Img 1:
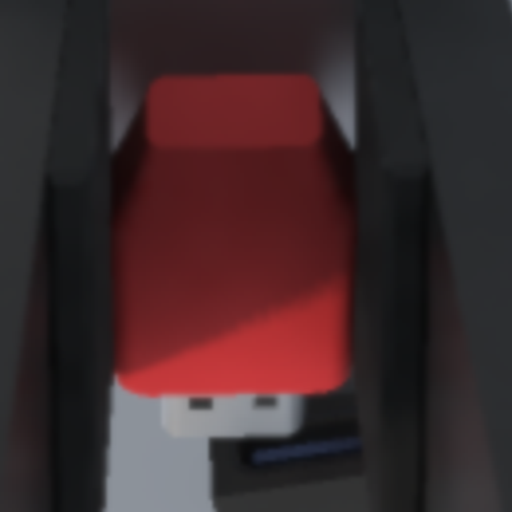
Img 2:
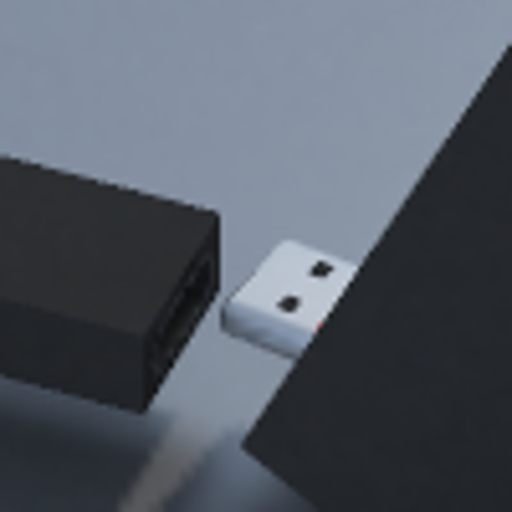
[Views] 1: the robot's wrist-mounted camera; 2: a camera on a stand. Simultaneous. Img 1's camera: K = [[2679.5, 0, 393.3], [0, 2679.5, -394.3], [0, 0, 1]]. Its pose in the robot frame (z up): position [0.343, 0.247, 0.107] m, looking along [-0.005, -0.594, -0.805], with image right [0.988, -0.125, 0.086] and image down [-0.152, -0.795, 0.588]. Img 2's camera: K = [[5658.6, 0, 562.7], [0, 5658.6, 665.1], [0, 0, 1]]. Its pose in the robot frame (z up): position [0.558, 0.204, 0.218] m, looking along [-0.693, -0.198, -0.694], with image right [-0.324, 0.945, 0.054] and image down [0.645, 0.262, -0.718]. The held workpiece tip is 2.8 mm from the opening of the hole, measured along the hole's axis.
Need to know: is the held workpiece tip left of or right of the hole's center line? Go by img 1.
Left
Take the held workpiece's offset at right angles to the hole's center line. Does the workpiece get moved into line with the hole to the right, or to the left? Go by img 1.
right
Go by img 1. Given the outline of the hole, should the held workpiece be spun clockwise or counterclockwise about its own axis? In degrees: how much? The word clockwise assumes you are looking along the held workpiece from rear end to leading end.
Counterclockwise, 2°
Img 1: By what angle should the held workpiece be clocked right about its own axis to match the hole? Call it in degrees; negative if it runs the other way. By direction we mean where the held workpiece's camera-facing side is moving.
2
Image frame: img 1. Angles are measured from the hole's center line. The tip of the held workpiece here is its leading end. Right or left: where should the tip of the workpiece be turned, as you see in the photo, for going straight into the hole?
right
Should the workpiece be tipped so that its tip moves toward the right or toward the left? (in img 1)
Its tip should move toward the right.
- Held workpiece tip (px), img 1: [232, 421]
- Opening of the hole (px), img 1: [307, 440]
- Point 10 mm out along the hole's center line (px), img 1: [282, 333]
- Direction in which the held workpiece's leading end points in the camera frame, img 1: [-0.04, 0.80, 0.59]
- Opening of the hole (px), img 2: [182, 313]
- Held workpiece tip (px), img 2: [254, 284]
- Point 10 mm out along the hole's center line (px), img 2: [347, 357]
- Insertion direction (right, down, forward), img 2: [-0.94, -0.26, 0.20]
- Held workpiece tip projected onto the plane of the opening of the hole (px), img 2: [208, 272]
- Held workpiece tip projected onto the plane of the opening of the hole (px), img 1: [240, 450]
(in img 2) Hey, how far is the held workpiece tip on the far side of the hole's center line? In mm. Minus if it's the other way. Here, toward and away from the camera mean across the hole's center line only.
3
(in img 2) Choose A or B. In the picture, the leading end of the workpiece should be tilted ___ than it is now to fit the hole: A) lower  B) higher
A
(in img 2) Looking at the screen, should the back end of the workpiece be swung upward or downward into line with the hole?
upward
